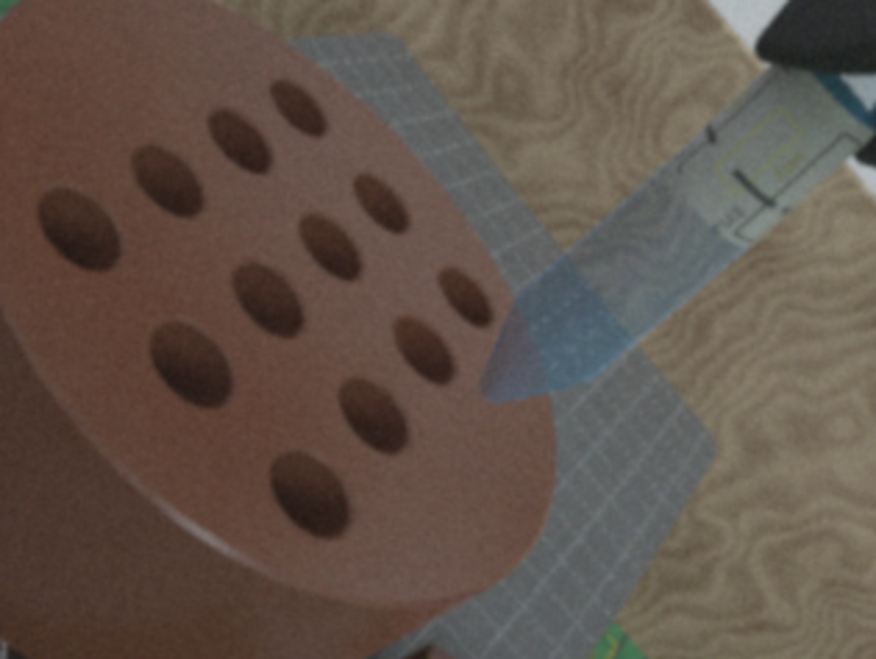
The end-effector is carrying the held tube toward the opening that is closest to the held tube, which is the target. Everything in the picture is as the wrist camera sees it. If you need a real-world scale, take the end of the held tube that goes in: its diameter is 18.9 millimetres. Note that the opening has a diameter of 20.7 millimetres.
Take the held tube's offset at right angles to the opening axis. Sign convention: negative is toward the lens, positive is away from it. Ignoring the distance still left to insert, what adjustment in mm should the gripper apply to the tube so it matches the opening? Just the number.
8.5
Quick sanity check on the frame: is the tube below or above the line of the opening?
Below
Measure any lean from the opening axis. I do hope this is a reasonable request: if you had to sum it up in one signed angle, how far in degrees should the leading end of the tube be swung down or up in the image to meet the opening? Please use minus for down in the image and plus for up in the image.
+3.0°
